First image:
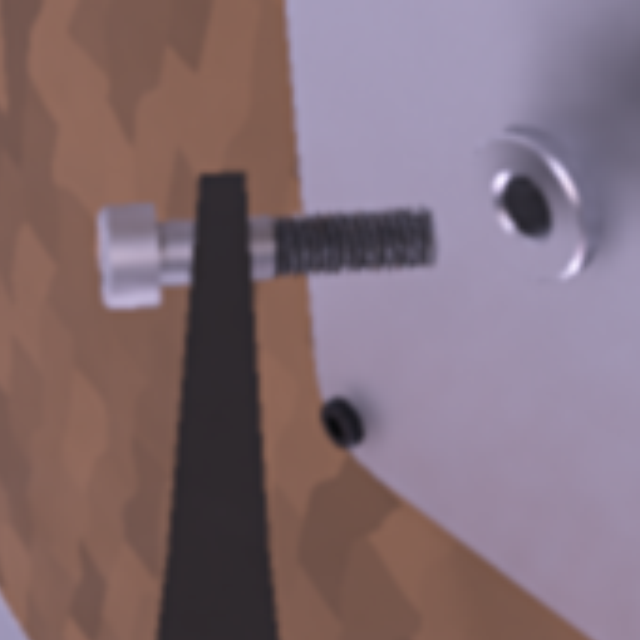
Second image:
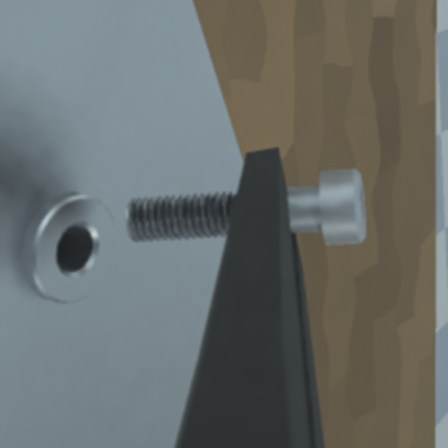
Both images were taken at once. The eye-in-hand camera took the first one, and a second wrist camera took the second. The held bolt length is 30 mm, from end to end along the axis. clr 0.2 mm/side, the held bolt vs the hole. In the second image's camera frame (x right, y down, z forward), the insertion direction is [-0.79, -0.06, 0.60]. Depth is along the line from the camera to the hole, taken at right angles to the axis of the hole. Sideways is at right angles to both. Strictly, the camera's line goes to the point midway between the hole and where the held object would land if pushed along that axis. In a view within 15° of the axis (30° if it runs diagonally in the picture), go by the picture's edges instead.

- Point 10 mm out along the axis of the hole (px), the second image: [130, 263]
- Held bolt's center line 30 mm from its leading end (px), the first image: [105, 257]
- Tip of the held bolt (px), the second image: [132, 220]
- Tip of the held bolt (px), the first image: [430, 237]
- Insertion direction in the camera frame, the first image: [0.81, -0.31, 0.50]
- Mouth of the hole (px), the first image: [522, 209]
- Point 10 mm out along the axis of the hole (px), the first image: [441, 249]
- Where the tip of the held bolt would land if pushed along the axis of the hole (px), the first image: [482, 211]
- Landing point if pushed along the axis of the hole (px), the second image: [98, 212]
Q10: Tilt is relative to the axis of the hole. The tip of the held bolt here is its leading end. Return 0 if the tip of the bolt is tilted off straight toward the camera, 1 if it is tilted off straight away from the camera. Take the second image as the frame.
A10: 0
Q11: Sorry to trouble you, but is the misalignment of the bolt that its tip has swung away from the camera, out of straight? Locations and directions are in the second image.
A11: No
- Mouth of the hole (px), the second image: [77, 249]
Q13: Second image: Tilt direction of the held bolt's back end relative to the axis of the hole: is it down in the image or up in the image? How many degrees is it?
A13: Up, 16 degrees
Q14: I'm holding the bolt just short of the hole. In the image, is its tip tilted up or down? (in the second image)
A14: Down
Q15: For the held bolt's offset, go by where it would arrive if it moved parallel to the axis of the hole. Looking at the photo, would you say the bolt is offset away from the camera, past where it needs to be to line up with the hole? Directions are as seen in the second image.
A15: Yes
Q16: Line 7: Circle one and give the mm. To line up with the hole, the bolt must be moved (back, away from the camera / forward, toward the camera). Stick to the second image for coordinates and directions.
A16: Forward, toward the camera, 1.8 mm
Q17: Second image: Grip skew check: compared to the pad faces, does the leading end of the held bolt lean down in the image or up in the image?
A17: Up
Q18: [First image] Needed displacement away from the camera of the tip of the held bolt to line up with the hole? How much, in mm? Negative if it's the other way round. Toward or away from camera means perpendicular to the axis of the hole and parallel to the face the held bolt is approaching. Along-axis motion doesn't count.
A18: -5.5
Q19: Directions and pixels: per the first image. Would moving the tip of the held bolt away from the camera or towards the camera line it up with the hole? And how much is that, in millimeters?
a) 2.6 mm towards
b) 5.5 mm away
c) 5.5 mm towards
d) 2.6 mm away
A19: c
